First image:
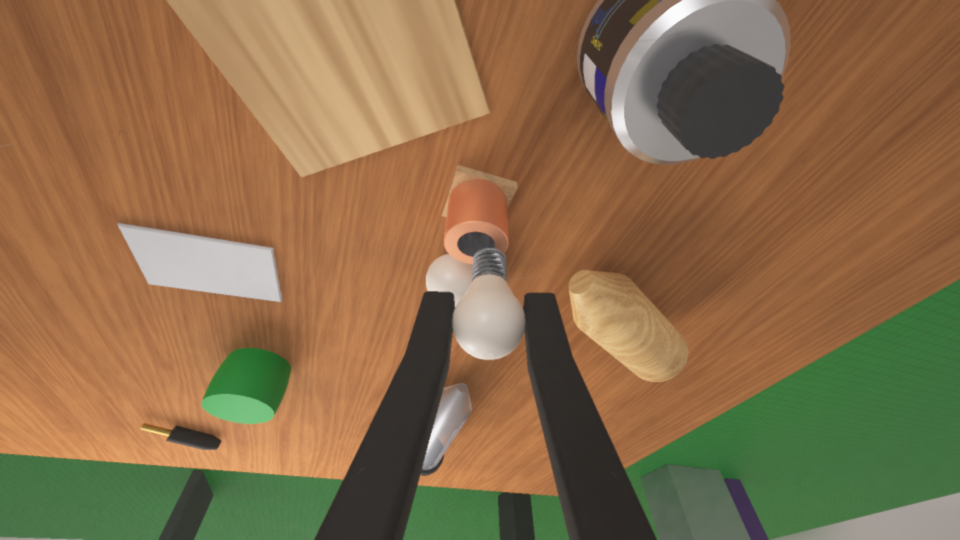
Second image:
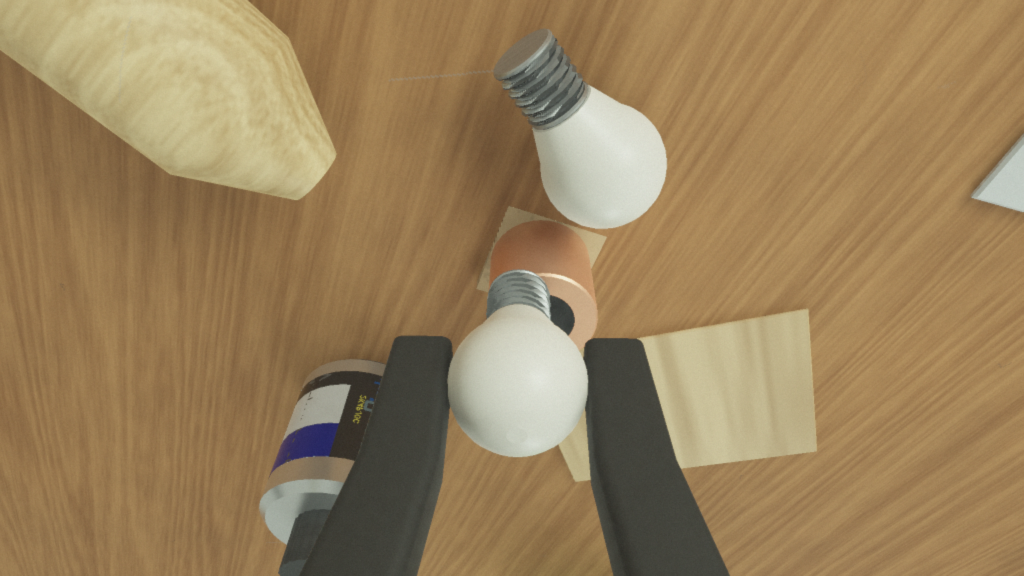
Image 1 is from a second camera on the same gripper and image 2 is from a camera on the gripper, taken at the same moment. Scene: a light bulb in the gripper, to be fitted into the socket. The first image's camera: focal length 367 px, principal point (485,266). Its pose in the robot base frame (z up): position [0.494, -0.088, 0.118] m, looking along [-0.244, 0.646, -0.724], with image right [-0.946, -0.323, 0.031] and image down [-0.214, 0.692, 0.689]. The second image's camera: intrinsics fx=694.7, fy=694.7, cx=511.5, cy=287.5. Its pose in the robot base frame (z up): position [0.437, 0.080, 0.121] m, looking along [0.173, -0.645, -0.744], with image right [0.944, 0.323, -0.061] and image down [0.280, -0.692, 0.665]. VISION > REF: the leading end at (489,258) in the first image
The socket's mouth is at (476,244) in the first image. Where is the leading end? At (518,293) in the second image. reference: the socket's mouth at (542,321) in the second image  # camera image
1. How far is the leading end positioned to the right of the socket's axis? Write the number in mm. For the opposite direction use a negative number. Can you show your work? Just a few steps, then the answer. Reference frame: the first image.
Leading end at (489,258), socket at (476,244)
Gap along the axis ≈ 0.1 mm
Pushed straight in, it lands at (489,257)
Its miss has a component of 13.9 px to the right
Scale that way ≈ 2.88 px/mm
Offset = 13.9 / 2.88 = 4.8 mm
So: 4.8
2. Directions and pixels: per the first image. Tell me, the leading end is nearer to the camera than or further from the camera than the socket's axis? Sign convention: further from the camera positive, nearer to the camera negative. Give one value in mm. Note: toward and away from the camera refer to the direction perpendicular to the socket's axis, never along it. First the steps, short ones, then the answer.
The first image: leading end at (489,258), socket at (476,244)
The second image: leading end at (518,293), socket at (542,321)
Let g be the gap along the axis, d the offset away from the first image's camera, and s the offset to the right in the first image
s ≈ 4.8 mm
In the first image it looks 4.4 mm out along the axis: 0.74 g + 0.67 d - 0.02 s = 4.4
In the second image it looks -5.4 mm out along the axis: 0.6 g - 0.8 d - 0.06 s = -5.4
Solving: g = 0.2 mm, d = 6.5 mm
So: 6.5
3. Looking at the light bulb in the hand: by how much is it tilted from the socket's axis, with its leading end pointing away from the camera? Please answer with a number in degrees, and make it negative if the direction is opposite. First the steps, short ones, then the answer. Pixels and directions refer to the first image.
Leading end at (489,258)
30 mm back along its center line: (488,333)
If it were straight, that would be at (488,333)
The difference has a component of 0.0 px further from the camera
At about 1.59 px/mm, that's 0.0 / 1.59 = 0.0 mm
Its back end leans asin(0.0 / 30) = 0° that way
So: 0
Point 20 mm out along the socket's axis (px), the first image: (473,293)
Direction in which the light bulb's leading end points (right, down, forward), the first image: [0.02, -0.78, 0.63]
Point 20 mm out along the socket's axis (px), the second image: (544,390)
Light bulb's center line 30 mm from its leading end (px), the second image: (517,402)
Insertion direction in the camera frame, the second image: [0.01, -0.56, 0.83]
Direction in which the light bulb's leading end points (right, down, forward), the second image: [0.01, -0.56, 0.83]
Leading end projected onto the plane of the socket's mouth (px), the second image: (518,293)
